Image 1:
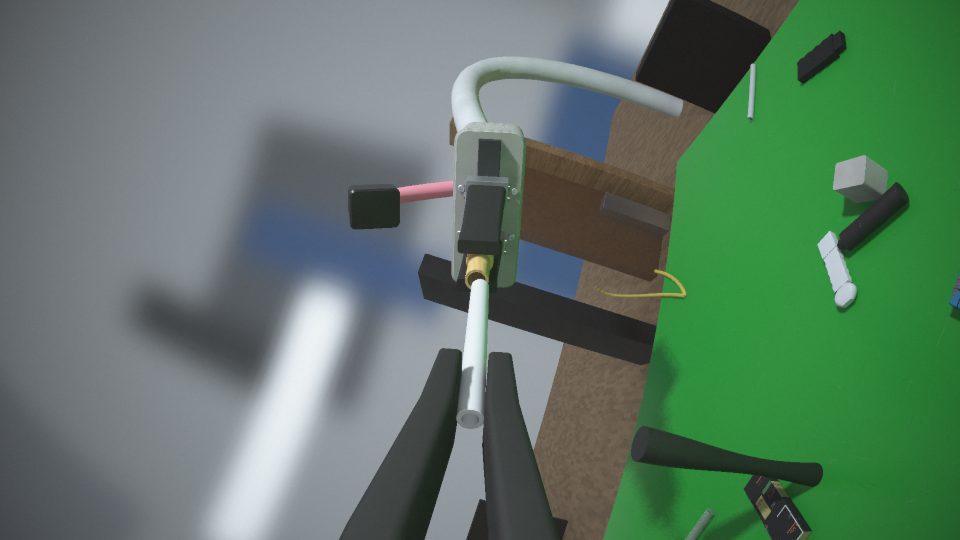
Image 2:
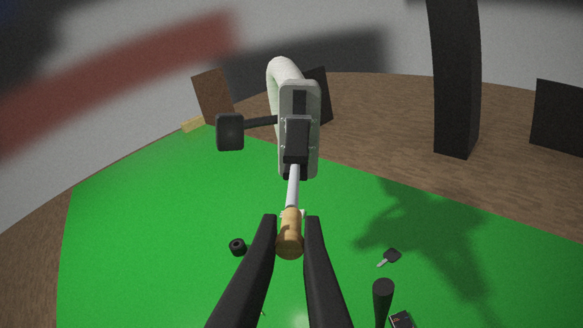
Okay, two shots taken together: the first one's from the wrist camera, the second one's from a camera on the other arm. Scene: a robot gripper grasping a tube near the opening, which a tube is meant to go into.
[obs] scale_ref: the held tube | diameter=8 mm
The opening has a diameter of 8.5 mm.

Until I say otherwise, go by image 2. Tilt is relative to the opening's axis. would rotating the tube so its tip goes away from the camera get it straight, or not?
yes
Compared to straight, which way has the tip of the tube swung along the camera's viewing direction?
Toward the camera
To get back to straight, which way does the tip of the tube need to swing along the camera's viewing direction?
Away from the camera
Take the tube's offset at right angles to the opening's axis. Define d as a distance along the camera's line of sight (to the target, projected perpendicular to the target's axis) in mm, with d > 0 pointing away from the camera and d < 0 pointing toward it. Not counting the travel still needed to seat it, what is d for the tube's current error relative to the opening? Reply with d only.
2
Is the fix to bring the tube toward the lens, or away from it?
Toward the lens, 2 mm.
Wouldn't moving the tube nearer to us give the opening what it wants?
Yes
